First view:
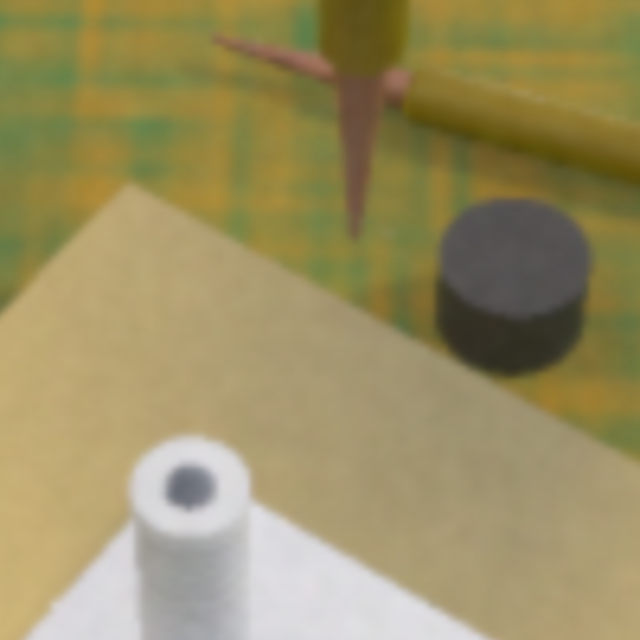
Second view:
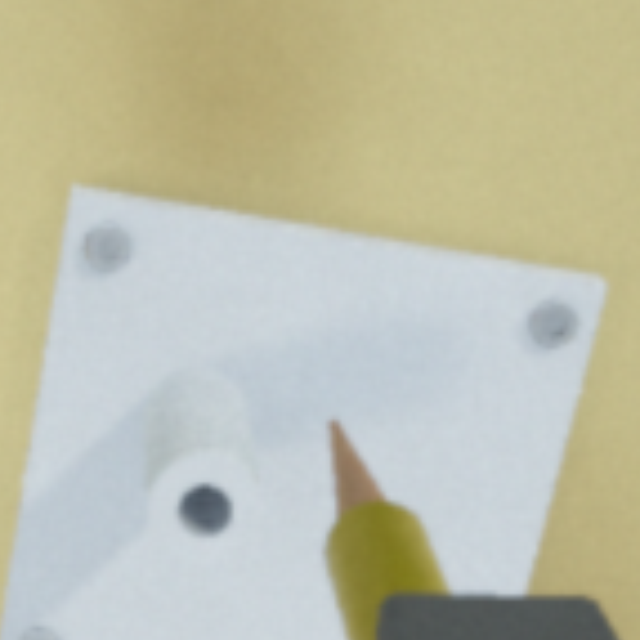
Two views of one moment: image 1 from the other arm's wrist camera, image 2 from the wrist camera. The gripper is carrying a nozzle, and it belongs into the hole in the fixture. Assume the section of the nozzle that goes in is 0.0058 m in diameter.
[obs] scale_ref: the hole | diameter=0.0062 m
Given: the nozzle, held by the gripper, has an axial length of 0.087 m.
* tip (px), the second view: [333, 424]
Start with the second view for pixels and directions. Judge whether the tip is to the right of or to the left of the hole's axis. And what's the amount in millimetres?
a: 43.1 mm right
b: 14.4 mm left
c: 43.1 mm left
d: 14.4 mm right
d
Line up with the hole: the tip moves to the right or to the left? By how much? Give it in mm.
14.4 mm left
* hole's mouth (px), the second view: [205, 511]
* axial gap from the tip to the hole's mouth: 29.3 mm
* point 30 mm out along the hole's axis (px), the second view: [214, 603]
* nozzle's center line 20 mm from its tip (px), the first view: [359, 116]
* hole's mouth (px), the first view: [190, 486]
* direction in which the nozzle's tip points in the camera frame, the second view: [0.00, -0.48, 0.88]
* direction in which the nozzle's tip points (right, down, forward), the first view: [0.00, 0.57, 0.82]
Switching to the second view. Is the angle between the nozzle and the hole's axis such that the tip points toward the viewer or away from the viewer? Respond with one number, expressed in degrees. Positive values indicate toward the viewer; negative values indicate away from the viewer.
4
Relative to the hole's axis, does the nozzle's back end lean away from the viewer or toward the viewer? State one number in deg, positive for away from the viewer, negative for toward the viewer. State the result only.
4
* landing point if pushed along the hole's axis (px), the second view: [311, 351]
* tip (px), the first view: [354, 234]
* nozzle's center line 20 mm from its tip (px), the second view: [359, 499]
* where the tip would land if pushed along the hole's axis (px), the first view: [349, 403]
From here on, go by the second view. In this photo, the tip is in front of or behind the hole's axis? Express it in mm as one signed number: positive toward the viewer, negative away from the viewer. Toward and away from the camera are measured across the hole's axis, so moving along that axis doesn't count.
15.0
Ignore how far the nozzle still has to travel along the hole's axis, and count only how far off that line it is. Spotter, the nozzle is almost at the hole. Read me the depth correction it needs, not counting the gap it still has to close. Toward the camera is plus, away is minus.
-15.0 mm
